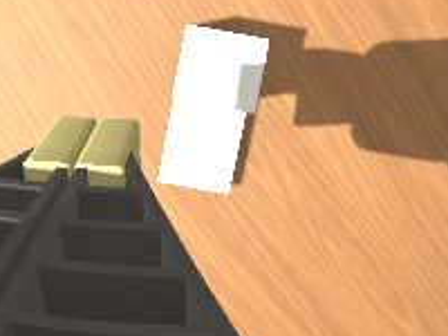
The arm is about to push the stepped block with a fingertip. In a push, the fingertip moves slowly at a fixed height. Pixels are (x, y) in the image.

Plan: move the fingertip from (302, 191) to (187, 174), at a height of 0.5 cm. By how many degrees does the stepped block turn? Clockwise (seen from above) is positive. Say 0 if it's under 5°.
33
